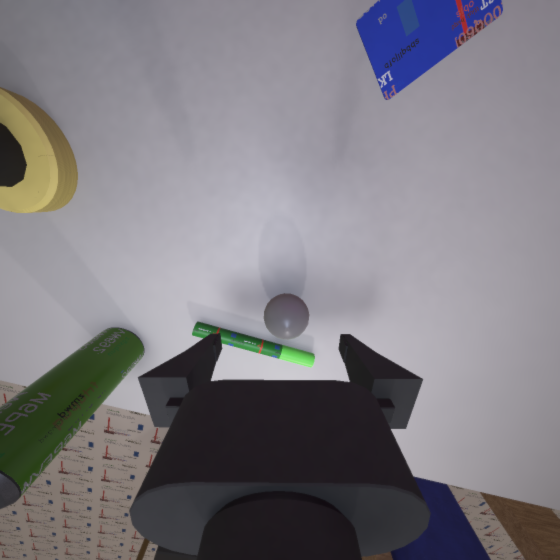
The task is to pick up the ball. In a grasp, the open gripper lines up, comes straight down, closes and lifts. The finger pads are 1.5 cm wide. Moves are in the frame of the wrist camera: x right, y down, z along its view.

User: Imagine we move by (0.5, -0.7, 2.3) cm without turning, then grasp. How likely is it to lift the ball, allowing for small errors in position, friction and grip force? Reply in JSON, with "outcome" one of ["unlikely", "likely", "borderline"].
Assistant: {"outcome": "unlikely"}
